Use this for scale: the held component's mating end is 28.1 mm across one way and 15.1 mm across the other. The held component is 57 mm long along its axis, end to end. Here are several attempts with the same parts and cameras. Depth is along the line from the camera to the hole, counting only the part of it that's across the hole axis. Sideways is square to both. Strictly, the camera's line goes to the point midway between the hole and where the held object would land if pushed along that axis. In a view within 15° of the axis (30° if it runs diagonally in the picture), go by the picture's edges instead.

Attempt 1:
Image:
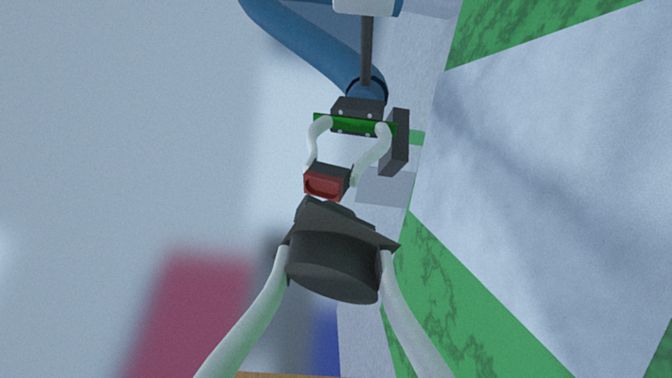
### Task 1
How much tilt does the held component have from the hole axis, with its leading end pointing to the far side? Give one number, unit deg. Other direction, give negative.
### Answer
+11
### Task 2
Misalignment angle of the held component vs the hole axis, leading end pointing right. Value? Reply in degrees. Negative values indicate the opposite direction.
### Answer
-17
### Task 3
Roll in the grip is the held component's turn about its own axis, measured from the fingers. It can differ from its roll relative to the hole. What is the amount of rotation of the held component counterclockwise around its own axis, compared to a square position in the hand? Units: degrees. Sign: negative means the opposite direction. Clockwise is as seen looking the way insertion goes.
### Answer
-28
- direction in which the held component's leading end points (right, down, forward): [0.03, -0.56, 0.83]

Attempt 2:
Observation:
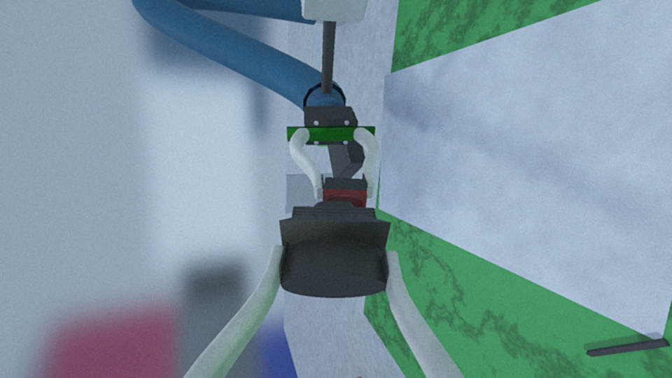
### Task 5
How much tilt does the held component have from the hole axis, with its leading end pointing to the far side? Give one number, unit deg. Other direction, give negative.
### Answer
-4
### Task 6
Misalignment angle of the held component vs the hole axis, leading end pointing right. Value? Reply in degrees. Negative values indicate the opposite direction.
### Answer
-3
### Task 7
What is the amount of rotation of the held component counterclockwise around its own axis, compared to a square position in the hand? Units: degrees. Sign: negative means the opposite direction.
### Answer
0
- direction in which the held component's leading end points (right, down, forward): [-0.01, -0.62, 0.78]

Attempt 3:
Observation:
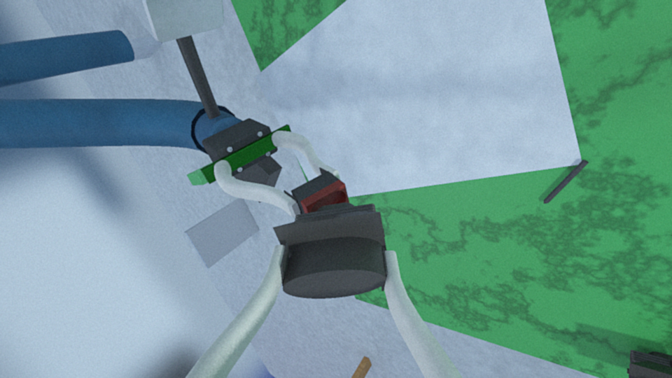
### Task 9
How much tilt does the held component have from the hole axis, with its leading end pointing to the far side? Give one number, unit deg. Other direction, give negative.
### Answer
+18
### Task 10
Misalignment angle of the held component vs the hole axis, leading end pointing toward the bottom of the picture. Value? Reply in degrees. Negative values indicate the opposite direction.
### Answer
-29
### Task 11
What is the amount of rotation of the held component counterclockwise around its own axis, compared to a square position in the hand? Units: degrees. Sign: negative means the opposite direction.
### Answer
+14
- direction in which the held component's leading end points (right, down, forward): [0.03, -0.56, 0.83]

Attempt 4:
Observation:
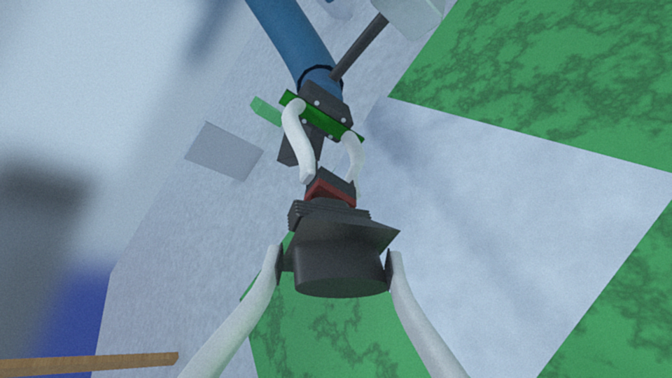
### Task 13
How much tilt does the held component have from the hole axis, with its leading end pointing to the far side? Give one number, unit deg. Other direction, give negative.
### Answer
-9
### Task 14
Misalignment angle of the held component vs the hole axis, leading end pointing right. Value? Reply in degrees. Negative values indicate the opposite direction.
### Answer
-13
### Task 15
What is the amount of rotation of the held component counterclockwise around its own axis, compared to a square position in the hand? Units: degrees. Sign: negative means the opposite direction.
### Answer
-21
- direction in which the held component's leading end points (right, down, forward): [-0.18, -0.68, 0.71]

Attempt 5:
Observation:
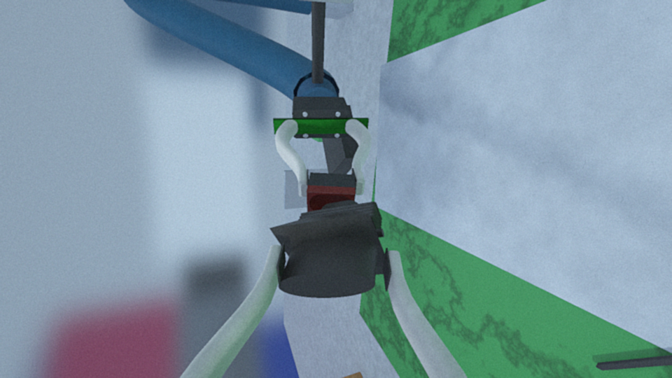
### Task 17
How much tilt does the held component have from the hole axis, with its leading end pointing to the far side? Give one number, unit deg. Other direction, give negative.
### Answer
-3
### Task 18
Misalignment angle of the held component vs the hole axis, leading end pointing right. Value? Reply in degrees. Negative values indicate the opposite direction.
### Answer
+8
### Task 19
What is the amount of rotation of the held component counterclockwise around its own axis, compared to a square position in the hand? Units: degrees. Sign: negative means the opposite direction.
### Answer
+23
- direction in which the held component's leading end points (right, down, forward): [0.17, -0.61, 0.78]
